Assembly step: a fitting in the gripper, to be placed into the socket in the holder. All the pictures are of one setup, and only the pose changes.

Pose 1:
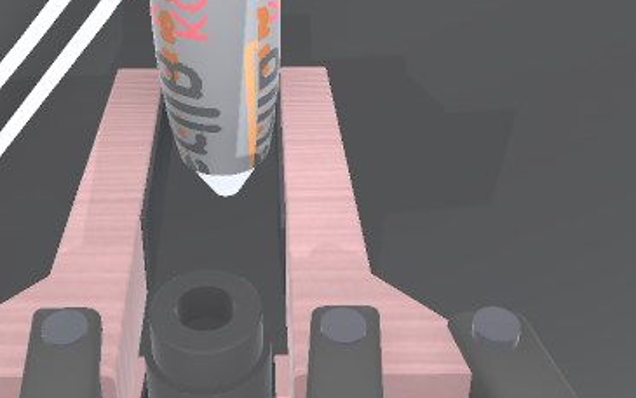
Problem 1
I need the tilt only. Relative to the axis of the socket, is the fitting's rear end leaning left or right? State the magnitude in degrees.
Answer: Left, 1°
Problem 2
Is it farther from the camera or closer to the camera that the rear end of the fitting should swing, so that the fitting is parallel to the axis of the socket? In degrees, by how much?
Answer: 0°
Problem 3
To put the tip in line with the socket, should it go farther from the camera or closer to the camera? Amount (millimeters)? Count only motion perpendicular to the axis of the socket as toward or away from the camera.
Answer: Farther, 4.7 mm
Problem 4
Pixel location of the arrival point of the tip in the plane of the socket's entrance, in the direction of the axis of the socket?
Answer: (232, 326)
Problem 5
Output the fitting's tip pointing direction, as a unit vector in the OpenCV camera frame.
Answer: [0.04, 0.88, 0.46]

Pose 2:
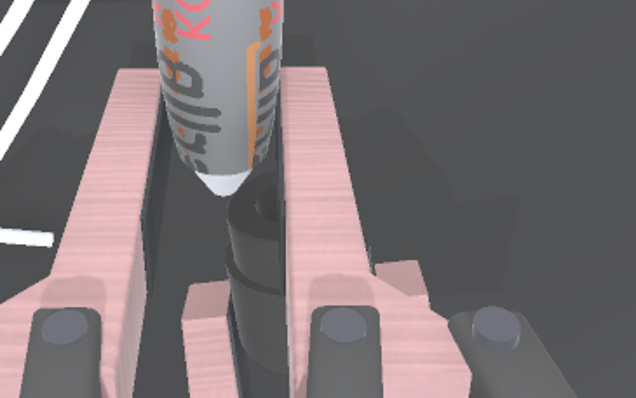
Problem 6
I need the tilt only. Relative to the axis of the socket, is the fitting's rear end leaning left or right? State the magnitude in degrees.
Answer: Right, 7°
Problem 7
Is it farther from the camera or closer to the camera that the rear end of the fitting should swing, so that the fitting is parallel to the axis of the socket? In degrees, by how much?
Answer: Farther, 5°
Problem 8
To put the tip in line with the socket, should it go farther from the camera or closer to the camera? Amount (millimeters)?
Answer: Closer, 3.4 mm
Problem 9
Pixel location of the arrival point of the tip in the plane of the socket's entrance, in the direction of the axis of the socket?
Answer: (226, 199)
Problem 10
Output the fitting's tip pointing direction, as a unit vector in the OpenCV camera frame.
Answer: [0.01, 0.89, 0.46]

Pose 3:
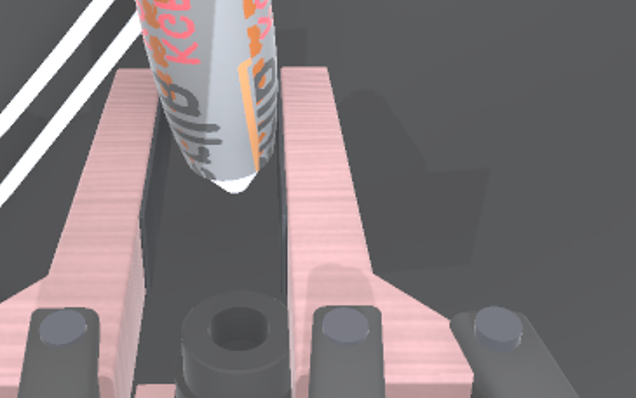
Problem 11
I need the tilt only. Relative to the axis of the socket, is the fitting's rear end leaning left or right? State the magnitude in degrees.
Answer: Left, 6°
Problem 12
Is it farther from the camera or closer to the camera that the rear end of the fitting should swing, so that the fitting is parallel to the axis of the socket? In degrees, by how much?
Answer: Farther, 11°
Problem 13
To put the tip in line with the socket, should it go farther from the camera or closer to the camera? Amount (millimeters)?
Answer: 0.0 mm
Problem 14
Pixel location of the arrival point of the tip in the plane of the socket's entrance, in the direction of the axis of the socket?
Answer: (239, 328)
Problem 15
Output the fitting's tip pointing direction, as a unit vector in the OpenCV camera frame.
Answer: [0.12, 0.81, 0.57]

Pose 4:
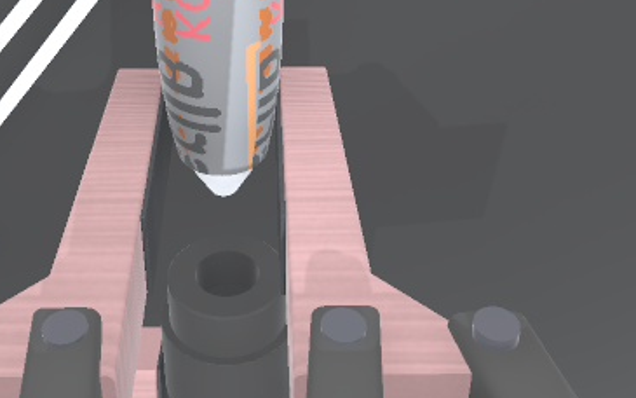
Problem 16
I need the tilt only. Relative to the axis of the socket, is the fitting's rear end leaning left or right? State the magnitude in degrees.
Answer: 0°
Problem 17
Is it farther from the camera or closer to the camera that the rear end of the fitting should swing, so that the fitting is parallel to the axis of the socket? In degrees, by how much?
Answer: 0°
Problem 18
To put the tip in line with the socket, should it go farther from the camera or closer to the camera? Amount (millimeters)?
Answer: 0.0 mm
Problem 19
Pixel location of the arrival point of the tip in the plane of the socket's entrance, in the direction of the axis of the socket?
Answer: (227, 273)
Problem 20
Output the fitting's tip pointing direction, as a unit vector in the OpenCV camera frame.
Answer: [0.01, 0.89, 0.46]

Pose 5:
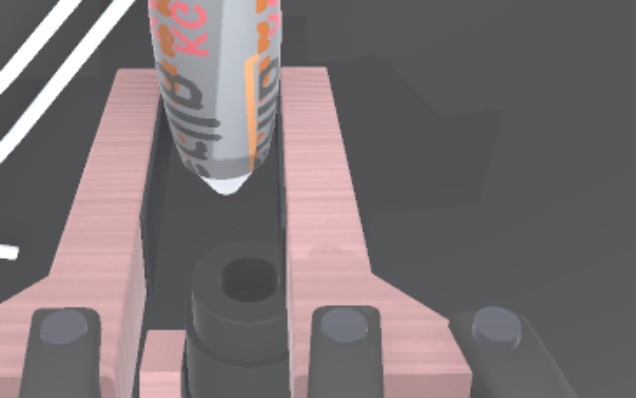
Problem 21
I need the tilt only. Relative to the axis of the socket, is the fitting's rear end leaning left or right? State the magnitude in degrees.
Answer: Left, 1°
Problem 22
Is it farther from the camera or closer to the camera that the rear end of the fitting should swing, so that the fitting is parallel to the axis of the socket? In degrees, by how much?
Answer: Farther, 5°
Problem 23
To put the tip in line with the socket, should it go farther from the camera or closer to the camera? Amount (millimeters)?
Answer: Farther, 2.0 mm
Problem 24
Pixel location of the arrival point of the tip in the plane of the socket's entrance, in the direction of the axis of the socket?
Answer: (230, 288)
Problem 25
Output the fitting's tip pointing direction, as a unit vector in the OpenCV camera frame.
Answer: [0.04, 0.84, 0.54]

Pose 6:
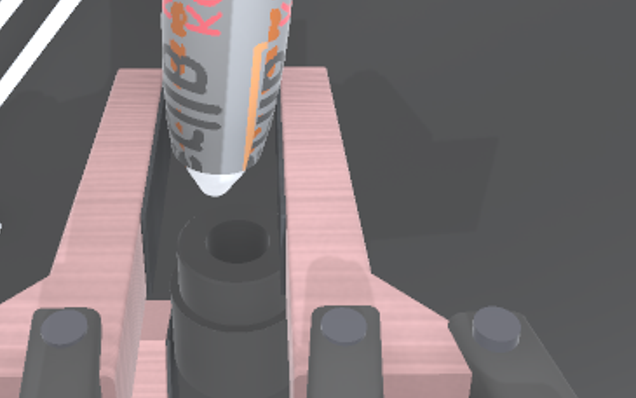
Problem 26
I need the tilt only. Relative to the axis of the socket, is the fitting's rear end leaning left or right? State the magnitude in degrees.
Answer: Right, 5°
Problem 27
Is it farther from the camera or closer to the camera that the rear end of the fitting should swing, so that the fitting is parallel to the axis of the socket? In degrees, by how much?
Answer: 0°
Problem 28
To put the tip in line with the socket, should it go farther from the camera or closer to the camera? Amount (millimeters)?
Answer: Farther, 1.1 mm
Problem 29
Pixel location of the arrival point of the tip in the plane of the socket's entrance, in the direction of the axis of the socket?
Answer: (216, 246)
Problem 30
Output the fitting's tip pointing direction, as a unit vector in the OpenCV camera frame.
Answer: [-0.07, 0.89, 0.44]

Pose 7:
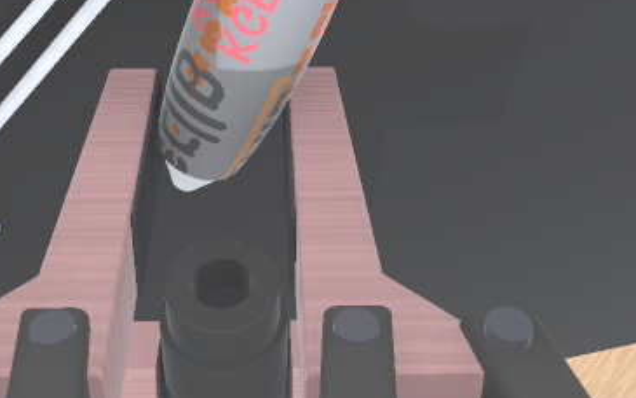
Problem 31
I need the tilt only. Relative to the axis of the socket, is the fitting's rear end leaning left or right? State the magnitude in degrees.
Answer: Right, 21°
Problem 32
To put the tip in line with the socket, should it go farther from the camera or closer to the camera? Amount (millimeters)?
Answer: Closer, 0.6 mm
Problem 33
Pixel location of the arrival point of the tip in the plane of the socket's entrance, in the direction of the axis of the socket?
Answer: (192, 282)
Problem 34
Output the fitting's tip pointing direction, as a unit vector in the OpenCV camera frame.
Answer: [-0.34, 0.78, 0.52]

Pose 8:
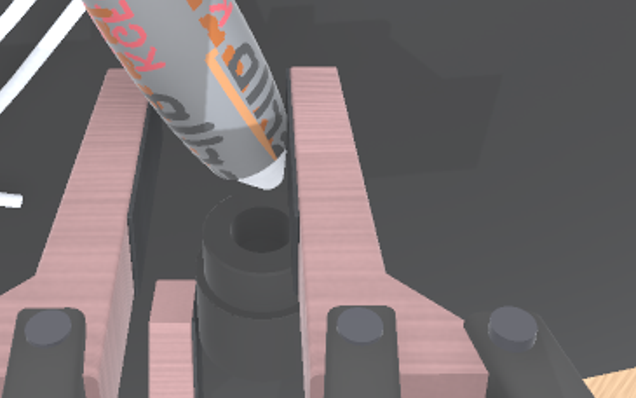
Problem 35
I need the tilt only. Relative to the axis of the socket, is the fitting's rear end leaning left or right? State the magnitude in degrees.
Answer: Left, 25°
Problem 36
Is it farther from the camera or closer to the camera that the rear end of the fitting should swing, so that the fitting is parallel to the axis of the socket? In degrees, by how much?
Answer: Farther, 1°
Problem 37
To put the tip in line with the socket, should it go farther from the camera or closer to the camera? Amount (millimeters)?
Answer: Farther, 1.9 mm
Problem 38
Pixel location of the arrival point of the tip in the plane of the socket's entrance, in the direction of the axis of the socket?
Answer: (271, 237)
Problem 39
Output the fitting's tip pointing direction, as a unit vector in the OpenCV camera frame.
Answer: [0.44, 0.76, 0.47]
